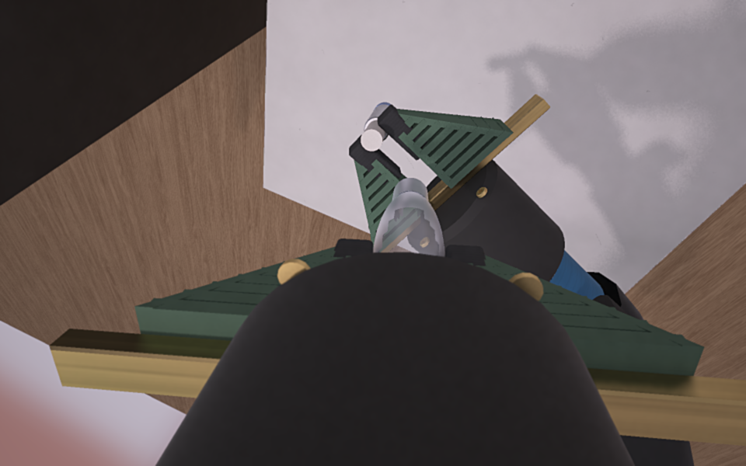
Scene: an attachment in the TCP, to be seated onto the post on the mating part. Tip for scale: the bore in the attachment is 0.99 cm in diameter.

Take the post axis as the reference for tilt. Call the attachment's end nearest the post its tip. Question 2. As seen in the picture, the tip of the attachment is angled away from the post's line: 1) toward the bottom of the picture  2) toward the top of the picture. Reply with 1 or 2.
1
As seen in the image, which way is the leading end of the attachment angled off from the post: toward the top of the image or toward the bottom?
bottom
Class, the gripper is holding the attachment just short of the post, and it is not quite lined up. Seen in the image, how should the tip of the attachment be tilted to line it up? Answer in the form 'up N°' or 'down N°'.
up 3°
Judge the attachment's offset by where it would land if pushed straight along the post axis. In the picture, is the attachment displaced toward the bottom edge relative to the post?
Yes
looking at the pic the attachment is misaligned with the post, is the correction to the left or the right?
to the left
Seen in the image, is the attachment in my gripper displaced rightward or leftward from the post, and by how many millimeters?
Rightward, 17 mm
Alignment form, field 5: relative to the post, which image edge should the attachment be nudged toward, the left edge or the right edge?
Left edge
